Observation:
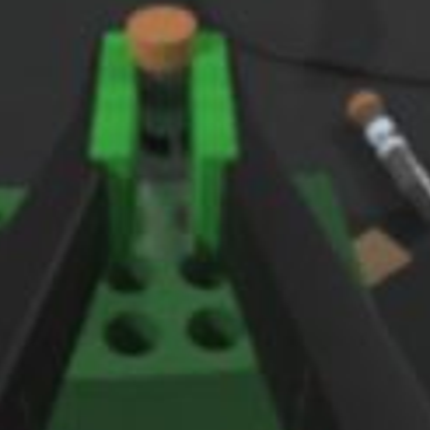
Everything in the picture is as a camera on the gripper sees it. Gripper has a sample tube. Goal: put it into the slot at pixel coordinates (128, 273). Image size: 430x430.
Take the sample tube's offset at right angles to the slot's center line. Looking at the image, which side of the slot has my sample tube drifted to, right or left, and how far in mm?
Right, 9.5 mm
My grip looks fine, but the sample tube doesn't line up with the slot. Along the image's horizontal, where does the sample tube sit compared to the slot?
To the right of it.
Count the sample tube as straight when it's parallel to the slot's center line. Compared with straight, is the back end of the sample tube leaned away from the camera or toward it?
Toward the camera
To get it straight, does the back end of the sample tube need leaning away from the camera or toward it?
Away from the camera
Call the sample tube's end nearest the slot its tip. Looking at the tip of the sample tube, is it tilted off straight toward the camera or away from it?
Away
